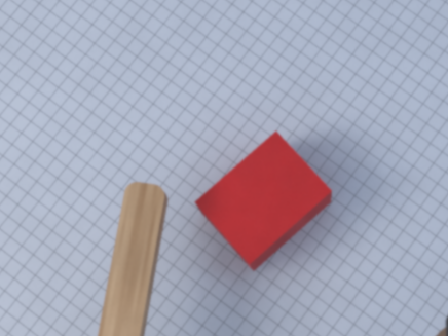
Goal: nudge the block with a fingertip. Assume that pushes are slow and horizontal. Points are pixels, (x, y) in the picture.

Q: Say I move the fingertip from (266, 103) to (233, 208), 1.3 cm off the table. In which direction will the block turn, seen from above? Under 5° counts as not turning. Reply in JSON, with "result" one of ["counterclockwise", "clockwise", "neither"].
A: {"result": "counterclockwise"}
